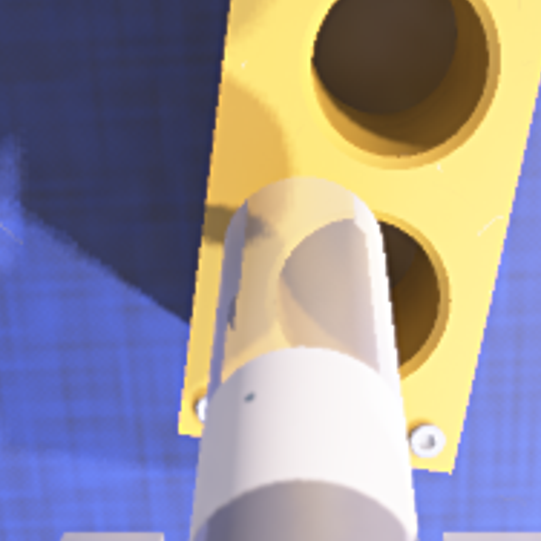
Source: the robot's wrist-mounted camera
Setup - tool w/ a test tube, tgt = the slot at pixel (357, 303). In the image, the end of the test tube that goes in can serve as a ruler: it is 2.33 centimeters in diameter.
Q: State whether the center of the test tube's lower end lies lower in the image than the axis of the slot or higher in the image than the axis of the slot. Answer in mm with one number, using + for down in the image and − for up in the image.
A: -12

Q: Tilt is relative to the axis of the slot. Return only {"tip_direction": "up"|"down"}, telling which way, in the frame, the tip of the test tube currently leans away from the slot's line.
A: {"tip_direction": "up"}

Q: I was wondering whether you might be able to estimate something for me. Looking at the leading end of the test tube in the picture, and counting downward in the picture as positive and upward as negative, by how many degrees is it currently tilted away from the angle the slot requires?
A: -9.9°

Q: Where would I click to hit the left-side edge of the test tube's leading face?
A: (231, 251)

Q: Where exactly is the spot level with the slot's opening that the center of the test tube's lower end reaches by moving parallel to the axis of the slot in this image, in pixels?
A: (303, 228)

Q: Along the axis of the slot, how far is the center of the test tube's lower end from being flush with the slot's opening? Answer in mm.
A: 16 mm

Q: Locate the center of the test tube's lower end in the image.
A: (303, 251)

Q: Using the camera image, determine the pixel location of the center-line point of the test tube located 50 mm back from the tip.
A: (303, 425)

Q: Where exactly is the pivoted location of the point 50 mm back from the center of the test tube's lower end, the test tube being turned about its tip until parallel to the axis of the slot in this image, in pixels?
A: (303, 355)

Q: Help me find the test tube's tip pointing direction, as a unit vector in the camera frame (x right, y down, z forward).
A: [0.02, -0.60, 0.80]
